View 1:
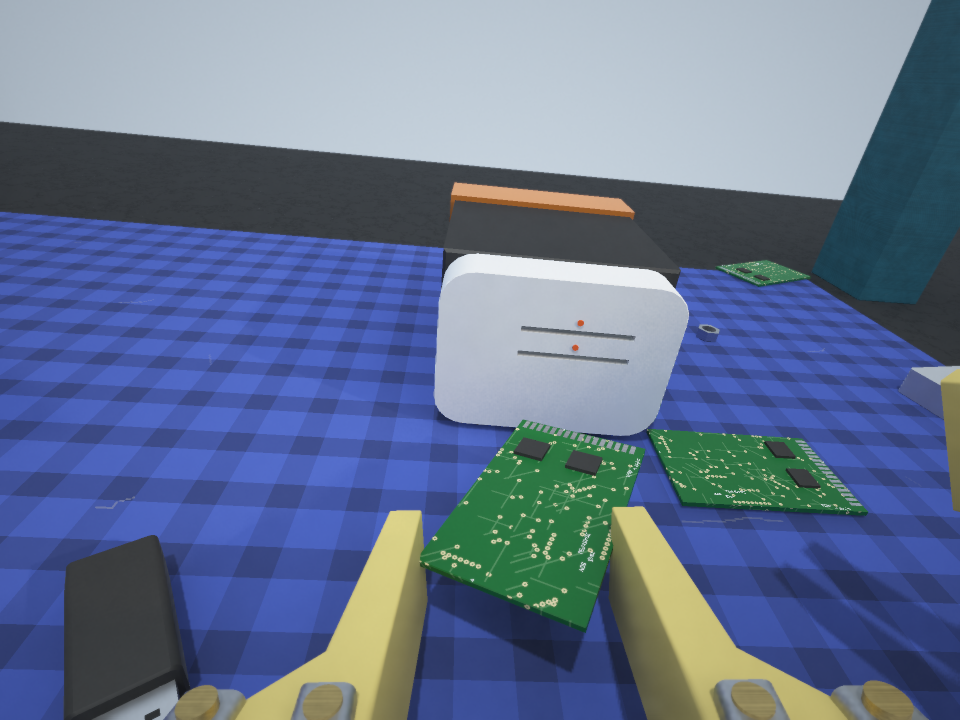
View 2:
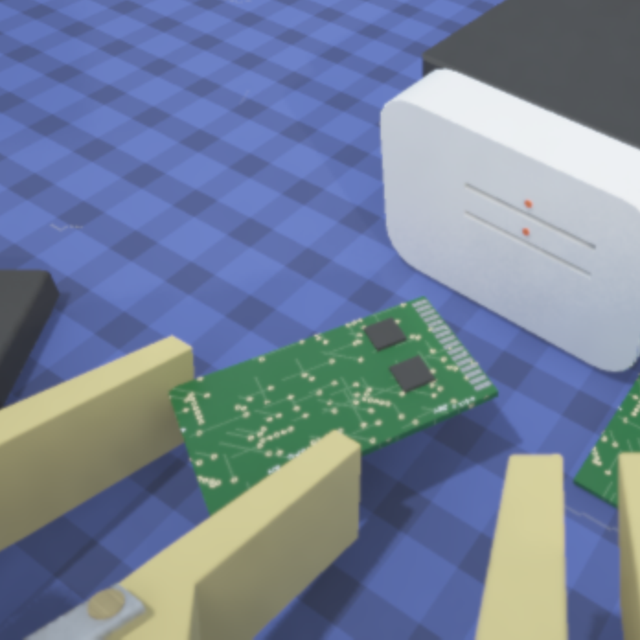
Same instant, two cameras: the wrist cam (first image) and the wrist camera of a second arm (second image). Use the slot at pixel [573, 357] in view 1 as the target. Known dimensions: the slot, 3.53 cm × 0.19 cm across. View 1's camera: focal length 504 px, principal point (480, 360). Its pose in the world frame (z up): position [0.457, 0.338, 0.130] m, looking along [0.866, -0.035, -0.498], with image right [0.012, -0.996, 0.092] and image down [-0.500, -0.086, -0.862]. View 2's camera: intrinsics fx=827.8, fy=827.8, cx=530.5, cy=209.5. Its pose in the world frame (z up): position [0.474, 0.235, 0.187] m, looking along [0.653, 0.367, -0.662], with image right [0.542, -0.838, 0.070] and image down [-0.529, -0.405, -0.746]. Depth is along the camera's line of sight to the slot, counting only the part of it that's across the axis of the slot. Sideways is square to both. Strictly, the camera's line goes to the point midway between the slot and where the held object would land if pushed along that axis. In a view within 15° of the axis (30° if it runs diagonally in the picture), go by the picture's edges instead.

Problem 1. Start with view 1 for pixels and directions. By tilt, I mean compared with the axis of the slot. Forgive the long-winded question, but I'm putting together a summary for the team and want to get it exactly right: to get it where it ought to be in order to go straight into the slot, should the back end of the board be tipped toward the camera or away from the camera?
Away
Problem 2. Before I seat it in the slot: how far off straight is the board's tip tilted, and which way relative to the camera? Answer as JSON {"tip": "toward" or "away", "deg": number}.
{"tip": "away", "deg": 12}
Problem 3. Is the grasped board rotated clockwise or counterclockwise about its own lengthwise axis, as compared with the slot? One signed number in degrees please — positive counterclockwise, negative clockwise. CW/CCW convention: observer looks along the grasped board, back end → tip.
+7
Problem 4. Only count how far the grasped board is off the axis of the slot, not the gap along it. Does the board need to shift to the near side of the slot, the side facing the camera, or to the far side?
near
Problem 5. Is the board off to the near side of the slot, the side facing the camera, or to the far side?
far
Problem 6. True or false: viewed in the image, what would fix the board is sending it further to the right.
True
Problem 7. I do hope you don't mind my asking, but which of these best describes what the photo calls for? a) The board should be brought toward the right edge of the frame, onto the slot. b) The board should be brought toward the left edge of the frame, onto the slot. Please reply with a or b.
a
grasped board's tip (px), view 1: (581, 435)
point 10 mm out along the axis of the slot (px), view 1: (578, 374)
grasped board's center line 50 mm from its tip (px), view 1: (511, 563)
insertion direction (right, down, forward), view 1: [0.01, -0.50, 0.87]
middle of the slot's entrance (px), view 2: (525, 243)
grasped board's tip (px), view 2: (459, 342)
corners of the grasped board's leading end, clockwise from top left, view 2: (424, 295), (499, 390), (499, 396), (425, 300)
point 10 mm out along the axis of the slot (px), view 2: (501, 267)
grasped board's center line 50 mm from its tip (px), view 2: (230, 434)
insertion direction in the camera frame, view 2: [0.54, -0.53, 0.65]
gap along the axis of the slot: 25.8 mm
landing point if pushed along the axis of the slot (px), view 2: (523, 274)
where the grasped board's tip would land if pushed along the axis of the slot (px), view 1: (568, 385)
